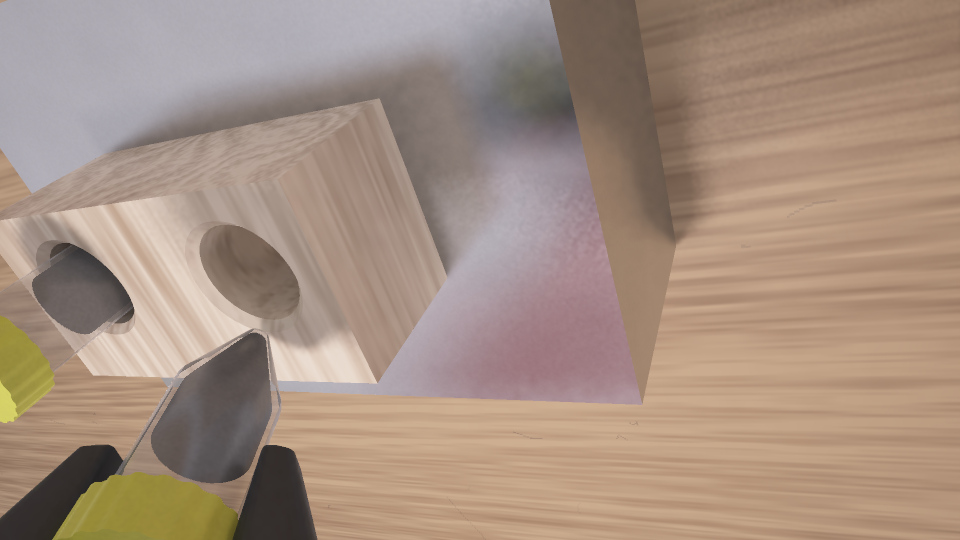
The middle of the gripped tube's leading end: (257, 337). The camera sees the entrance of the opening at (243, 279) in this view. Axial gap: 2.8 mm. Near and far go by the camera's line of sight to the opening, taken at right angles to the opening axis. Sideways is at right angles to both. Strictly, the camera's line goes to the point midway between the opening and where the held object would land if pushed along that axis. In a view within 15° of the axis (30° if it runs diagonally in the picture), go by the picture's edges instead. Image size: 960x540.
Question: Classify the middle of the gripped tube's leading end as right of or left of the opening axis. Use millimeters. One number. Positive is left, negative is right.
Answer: -9.5
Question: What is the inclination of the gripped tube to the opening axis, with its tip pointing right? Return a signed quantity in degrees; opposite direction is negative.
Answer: -11
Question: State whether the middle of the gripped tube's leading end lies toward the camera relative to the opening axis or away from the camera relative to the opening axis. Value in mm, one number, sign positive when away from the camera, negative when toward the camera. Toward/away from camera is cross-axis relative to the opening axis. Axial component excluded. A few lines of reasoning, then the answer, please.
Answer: Tip at (257, 337), opening at (243, 279)
Gap along the axis ≈ 2.8 mm
Pushed straight in, it lands at (265, 328)
Its miss has a component of 21.7 px away from the camera
Scale that way ≈ 3.1 px/mm
Offset = 21.7 / 3.1 = 7.0 mm
Answer: 7.0
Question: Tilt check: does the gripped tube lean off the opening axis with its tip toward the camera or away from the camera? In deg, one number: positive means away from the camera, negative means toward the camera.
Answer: 16
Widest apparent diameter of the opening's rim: 120 px
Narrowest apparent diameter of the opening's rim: 70 px
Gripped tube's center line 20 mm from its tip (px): (220, 412)
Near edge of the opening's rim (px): (268, 252)
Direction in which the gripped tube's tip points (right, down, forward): [0.02, -0.54, 0.84]
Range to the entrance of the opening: 13.1 cm
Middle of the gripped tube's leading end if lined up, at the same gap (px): (233, 288)
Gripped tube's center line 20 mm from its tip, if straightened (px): (187, 412)
